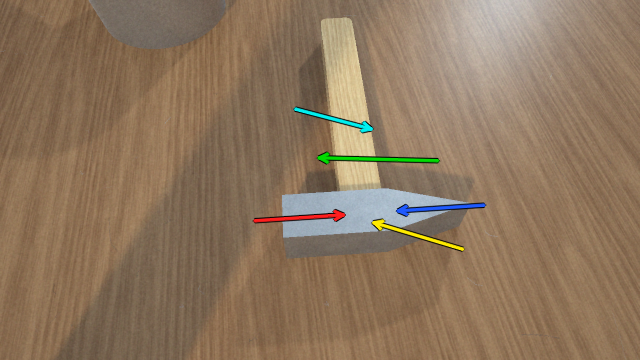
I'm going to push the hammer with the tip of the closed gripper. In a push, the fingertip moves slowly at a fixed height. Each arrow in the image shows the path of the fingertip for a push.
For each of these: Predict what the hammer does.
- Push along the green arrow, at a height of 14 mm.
It slides, and turns counterclockwise by about 40° (seen from above).
